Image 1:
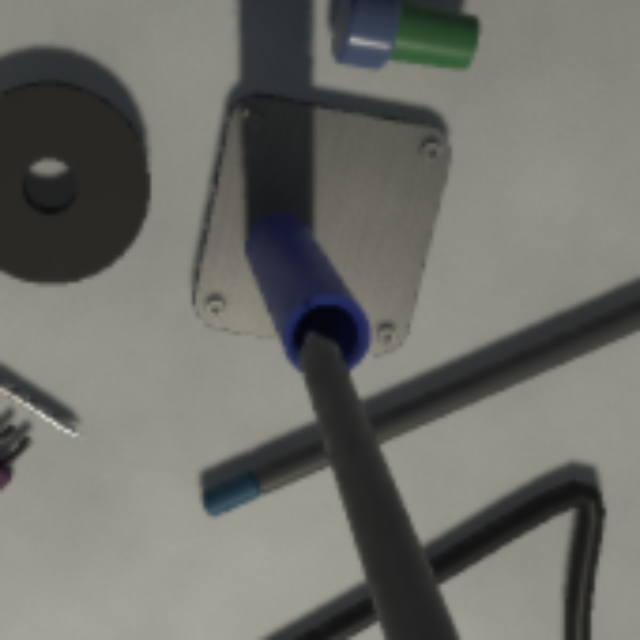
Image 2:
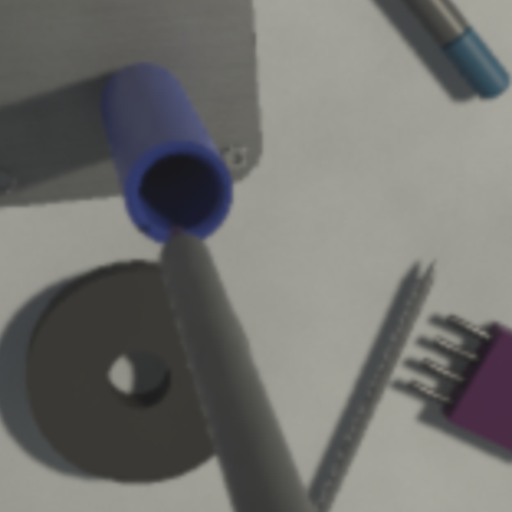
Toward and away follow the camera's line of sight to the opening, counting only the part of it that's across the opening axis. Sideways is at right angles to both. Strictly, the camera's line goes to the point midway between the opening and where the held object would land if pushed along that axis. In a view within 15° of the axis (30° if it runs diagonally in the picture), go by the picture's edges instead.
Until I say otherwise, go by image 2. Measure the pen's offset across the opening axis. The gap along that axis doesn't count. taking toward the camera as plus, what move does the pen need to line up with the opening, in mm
+3.3 mm

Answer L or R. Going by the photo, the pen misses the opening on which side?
L

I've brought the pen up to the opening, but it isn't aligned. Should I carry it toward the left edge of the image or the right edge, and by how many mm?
The right edge, 2.4 mm

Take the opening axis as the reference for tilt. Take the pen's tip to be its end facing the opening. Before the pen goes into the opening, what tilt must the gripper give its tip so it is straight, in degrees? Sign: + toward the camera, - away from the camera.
-2°

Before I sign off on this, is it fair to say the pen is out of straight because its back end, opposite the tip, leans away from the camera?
Yes
